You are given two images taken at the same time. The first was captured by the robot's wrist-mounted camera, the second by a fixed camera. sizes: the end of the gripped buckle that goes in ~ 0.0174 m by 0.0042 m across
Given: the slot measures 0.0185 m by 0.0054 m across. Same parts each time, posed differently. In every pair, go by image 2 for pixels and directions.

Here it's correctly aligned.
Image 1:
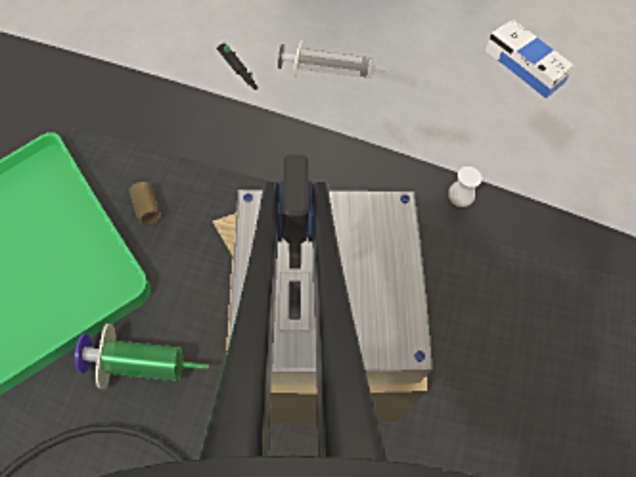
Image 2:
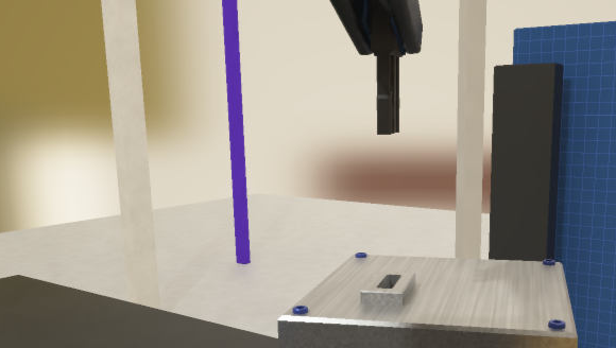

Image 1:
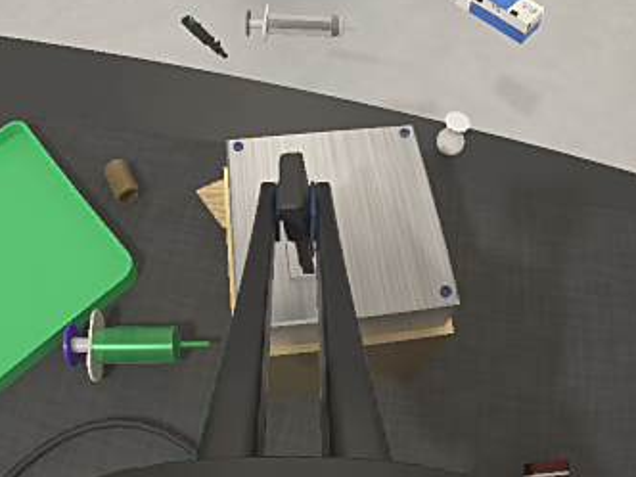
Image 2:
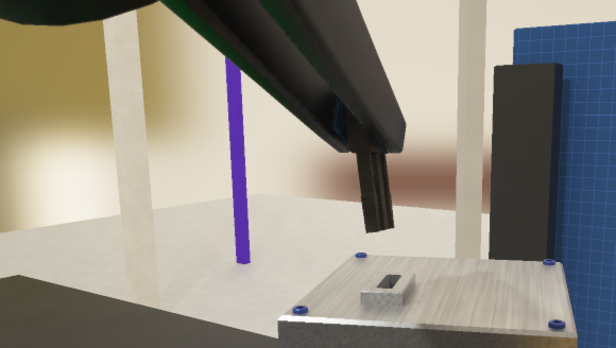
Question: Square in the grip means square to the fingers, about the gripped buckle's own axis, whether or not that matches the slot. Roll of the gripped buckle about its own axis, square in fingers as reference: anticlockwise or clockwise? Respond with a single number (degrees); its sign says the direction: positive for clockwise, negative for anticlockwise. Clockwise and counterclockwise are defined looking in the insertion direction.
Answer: 0
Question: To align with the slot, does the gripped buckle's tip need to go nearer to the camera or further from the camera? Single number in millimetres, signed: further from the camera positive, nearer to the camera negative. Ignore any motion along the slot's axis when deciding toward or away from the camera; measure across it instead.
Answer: 13.8
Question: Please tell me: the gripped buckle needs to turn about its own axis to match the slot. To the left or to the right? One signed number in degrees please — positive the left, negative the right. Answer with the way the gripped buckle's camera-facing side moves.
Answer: -7
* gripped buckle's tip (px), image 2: (380, 230)
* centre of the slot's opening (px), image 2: (389, 281)
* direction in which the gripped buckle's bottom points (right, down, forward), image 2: [0.12, 0.99, 0.07]

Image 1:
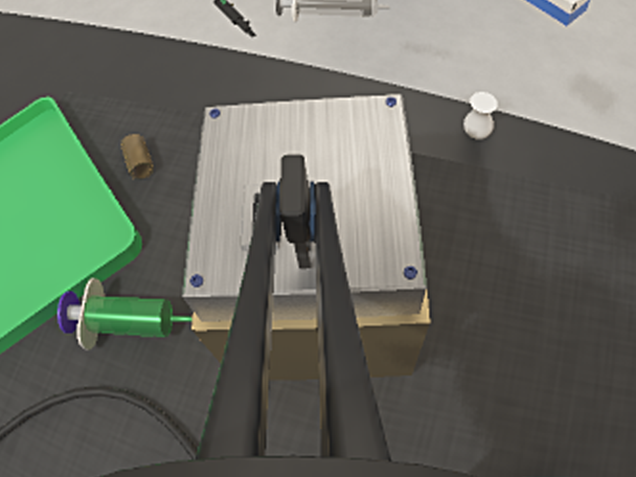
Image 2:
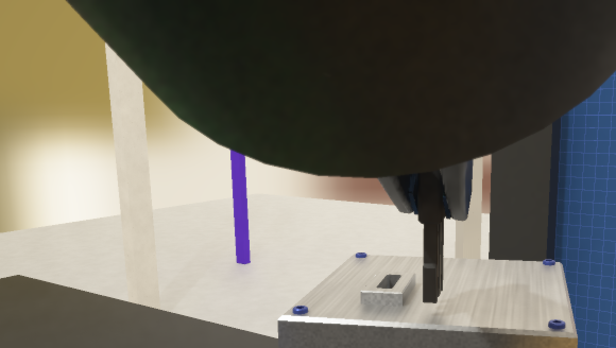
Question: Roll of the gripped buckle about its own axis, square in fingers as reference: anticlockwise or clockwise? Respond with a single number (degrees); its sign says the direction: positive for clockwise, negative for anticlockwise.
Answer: 0
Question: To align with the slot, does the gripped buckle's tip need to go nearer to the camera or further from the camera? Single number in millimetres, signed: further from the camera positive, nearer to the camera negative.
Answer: 18.3
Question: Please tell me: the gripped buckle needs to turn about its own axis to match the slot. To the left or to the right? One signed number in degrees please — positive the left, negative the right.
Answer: 0
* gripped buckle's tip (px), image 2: (433, 295)
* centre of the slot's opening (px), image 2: (389, 281)
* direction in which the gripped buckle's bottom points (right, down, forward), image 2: [0.00, 0.98, 0.22]

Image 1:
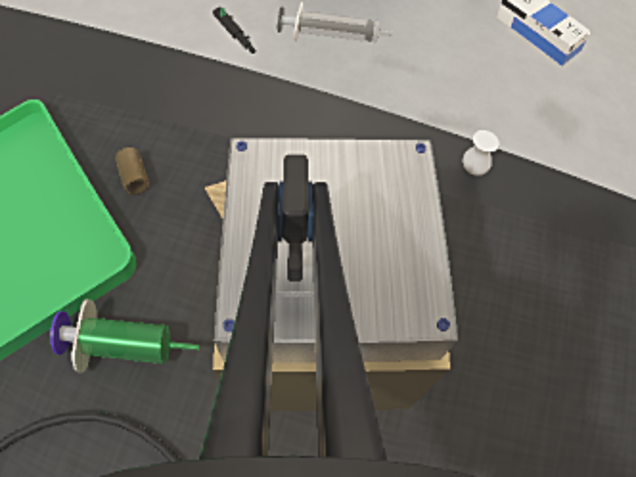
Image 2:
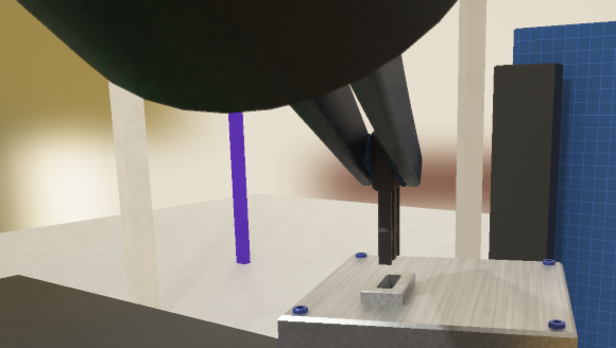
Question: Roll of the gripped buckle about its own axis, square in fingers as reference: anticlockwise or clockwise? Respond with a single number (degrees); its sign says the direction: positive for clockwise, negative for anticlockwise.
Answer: 0
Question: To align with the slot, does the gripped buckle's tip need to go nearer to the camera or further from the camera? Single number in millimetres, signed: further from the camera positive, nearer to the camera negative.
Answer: -0.1
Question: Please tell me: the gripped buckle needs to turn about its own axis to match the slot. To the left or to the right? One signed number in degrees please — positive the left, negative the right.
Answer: 0
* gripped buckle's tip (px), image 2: (389, 259)
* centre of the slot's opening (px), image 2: (389, 281)
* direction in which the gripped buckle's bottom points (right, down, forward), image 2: [0.01, 0.98, 0.22]

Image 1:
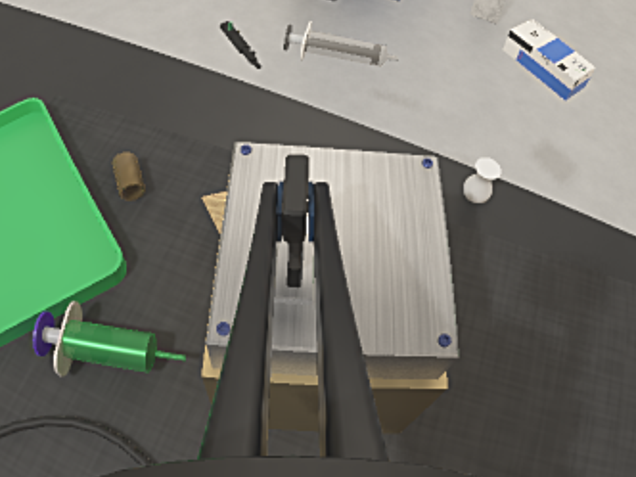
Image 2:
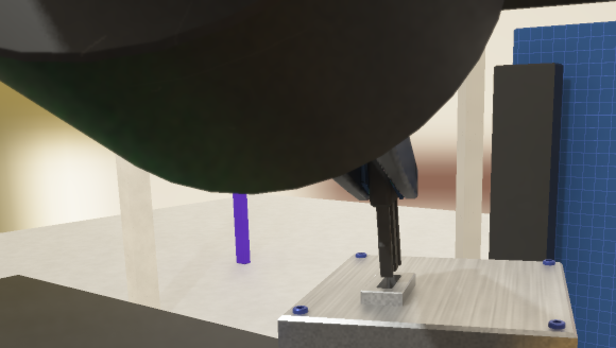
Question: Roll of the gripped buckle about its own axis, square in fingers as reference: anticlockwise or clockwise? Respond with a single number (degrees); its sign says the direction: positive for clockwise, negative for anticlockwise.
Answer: 3
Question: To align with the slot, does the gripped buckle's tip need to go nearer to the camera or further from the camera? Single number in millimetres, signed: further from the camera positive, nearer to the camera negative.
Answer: -4.8
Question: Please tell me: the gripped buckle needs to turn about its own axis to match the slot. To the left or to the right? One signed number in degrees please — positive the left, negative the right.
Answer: 0
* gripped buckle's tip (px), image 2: (391, 270)
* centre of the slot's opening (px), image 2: (389, 281)
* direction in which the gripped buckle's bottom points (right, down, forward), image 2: [0.06, 0.96, 0.26]

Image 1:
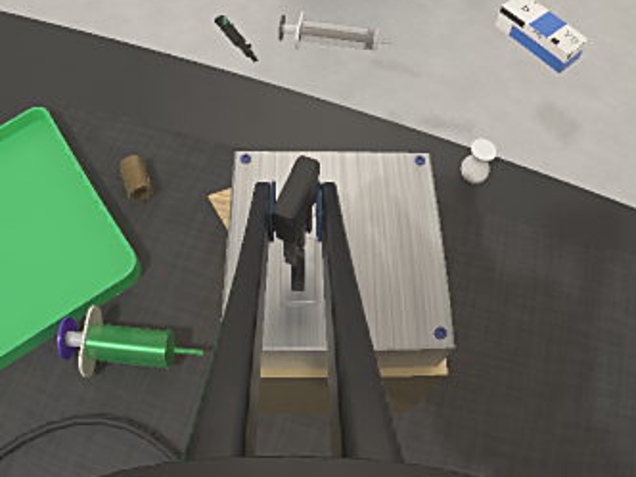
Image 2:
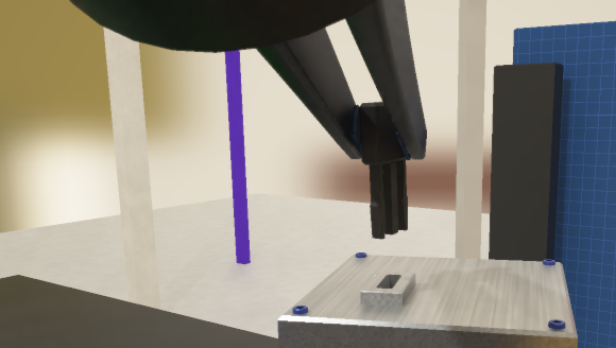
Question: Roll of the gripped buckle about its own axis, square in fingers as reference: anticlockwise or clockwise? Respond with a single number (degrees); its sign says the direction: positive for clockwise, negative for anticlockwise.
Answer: 22
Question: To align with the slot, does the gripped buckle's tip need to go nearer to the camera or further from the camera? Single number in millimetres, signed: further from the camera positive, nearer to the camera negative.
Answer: -1.7
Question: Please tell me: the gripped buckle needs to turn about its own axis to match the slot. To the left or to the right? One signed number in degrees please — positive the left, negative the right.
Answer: -22
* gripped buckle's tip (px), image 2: (390, 233)
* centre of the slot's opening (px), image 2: (389, 281)
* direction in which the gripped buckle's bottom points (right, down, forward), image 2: [0.04, 0.97, 0.25]
